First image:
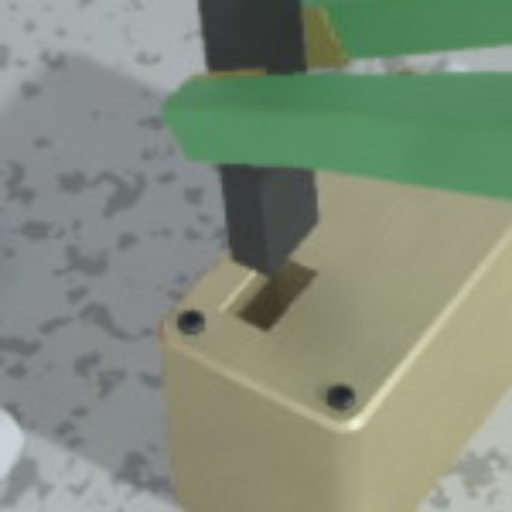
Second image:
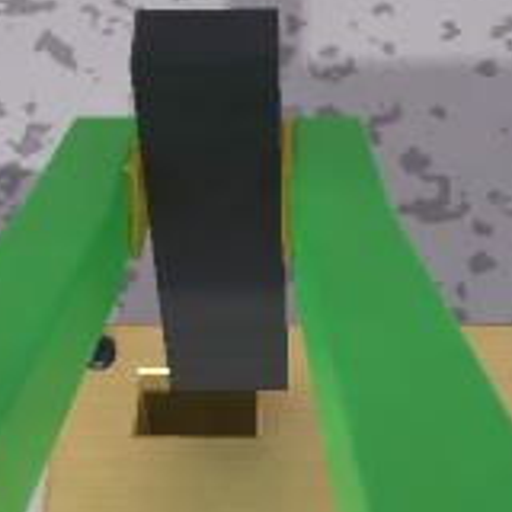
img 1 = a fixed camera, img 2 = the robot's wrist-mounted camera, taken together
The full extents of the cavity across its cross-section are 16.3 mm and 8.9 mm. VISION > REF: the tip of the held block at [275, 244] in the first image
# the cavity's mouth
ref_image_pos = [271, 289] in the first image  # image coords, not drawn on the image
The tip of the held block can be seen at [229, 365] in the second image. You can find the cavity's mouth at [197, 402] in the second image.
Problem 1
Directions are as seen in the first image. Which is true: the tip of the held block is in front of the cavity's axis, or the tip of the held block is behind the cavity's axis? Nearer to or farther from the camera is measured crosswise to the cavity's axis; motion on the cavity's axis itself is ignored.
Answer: Behind

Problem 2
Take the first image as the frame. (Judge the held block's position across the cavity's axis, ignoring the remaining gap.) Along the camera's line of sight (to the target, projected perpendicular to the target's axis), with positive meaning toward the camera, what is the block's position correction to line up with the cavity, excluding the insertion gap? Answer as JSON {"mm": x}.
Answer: {"mm": 4.8}

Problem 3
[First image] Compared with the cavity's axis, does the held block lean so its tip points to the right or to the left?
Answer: Right

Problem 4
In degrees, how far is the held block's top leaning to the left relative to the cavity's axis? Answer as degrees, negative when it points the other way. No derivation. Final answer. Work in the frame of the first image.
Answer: 3
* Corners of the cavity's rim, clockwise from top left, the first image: [275, 249], [318, 270], [266, 330], [223, 308]
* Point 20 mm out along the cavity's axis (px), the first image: [268, 209]
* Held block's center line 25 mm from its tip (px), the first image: [264, 137]
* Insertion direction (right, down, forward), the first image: [-0.05, 0.58, 0.81]
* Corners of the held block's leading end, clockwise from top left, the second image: [178, 343], [282, 343], [282, 388], [175, 388]
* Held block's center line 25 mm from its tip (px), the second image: [221, 251]
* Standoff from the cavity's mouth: 6.3 mm
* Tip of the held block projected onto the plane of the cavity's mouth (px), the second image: [231, 389]
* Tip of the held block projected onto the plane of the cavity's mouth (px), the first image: [276, 268]
